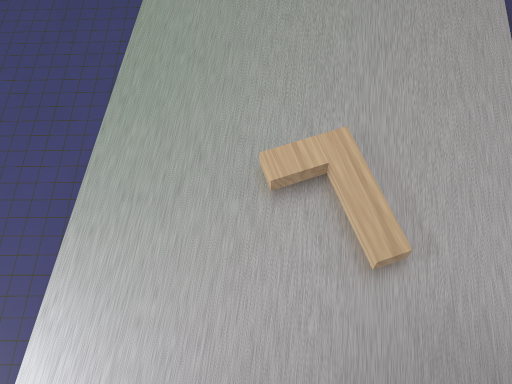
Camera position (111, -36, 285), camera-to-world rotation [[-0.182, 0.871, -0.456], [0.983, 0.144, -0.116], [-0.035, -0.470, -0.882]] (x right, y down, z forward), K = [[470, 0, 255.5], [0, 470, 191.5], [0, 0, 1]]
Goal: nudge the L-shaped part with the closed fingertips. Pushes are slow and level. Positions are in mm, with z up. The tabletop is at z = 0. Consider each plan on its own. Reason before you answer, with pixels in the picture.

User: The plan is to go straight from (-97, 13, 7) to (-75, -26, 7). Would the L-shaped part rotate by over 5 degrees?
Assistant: Center of mass: (338, 184)
Path: (391, 131) to (333, 148)
Looking along the push, its line passes 27 mm right of the center of mass.
Pushing on the right turns it counterclockwise.
Answer: Yes

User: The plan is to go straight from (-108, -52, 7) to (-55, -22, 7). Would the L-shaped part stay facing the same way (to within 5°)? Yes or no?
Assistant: Center of mass: (338, 184)
Path: (302, 107) to (335, 174)
The line of the push goes through the center of mass.
That leaves almost no lever to turn it.
Answer: Yes

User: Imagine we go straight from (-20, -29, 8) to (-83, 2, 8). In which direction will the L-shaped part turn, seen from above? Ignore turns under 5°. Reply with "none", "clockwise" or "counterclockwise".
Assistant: Center of mass: (338, 184)
Path: (318, 217) to (374, 143)
Looking along the push, its line passes 3 mm right of the center of mass.
The fingertip meets that side 34° from head-on, so it slides along it, and the force ends up right of the center of mass.
That turns it counterclockwise.
Answer: counterclockwise

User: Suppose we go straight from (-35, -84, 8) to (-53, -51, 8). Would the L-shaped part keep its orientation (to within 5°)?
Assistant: Center of mass: (338, 184)
Path: (240, 187) to (293, 170)
Looking along the push, its line passes 20 mm left of the center of mass.
Pushing on the left turns it clockwise.
Answer: No.
